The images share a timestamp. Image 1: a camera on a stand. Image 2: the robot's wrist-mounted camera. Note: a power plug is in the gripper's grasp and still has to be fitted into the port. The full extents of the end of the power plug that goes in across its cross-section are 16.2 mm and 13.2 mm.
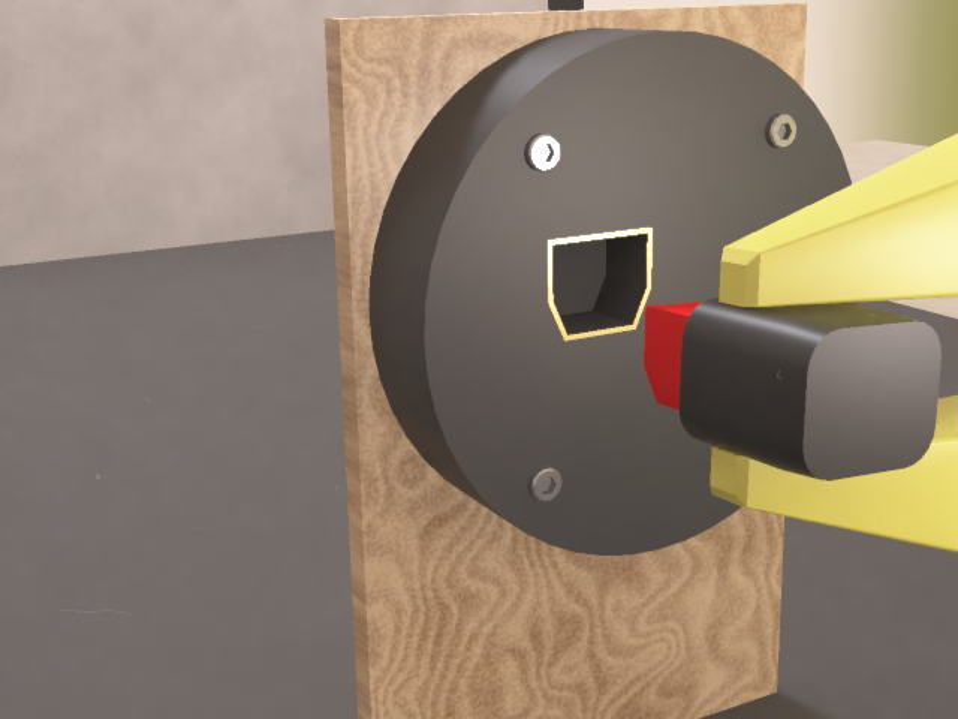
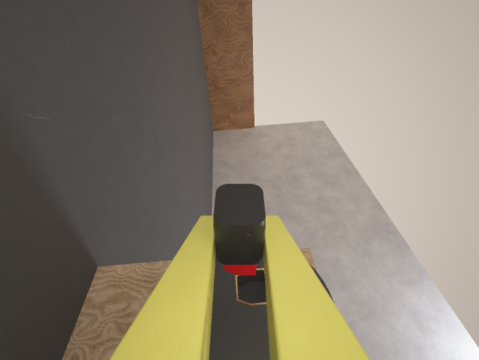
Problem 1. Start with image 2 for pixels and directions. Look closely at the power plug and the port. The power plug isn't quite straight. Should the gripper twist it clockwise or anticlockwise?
anticlockwise
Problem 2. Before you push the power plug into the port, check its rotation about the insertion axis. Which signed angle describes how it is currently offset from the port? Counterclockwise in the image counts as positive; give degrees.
-4°
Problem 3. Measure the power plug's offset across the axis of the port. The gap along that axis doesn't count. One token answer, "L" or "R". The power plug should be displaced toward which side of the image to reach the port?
R
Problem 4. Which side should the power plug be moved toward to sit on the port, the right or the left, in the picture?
right
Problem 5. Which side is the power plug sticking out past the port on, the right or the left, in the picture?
left
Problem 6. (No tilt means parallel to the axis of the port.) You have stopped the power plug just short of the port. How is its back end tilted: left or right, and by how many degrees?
Right, 3°
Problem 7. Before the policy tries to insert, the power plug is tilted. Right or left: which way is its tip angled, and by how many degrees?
Left, 3 degrees
